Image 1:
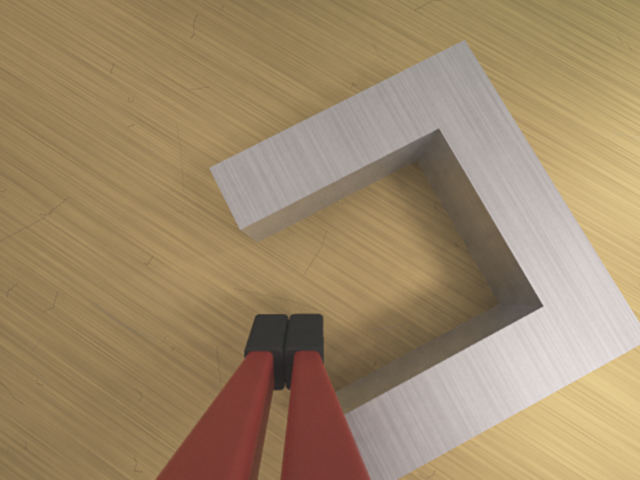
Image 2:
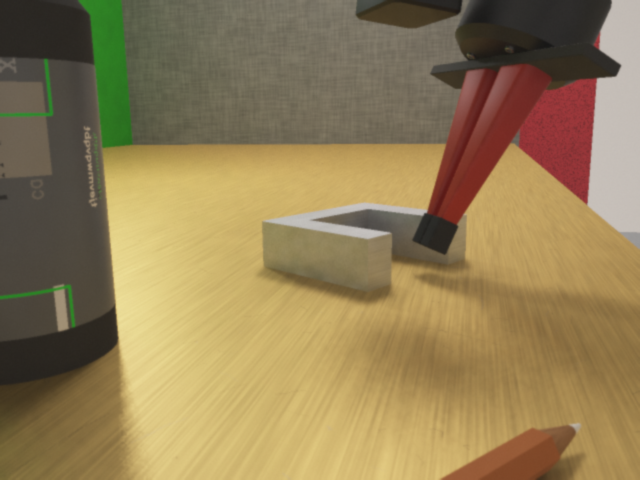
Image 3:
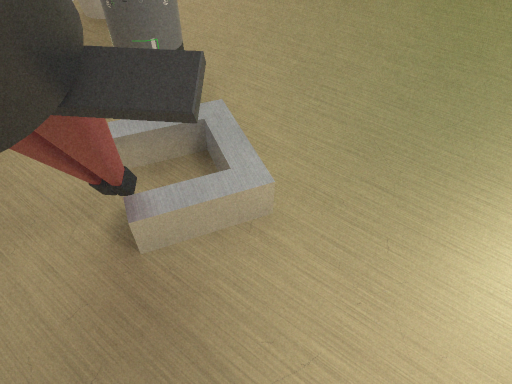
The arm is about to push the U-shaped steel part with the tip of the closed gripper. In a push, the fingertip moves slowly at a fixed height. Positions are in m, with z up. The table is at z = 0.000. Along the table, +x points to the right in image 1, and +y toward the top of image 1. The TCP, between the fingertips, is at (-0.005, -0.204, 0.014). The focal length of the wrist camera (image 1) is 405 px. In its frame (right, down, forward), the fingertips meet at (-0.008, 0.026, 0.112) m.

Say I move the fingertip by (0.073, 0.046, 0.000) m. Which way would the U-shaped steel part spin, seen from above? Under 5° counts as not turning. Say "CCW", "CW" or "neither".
neither
